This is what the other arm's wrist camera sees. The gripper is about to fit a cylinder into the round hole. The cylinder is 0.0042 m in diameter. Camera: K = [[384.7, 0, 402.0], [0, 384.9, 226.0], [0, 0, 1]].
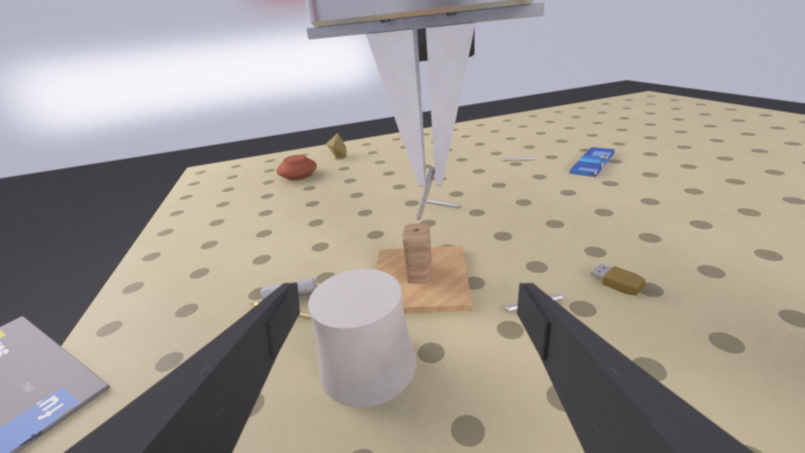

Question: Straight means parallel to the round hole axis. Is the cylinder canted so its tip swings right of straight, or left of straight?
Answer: Left
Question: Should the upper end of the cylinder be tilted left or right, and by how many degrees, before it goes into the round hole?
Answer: Left, 18 degrees
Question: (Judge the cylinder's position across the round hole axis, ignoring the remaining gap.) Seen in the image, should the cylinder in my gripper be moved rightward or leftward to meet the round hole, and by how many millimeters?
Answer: Leftward, 2 mm
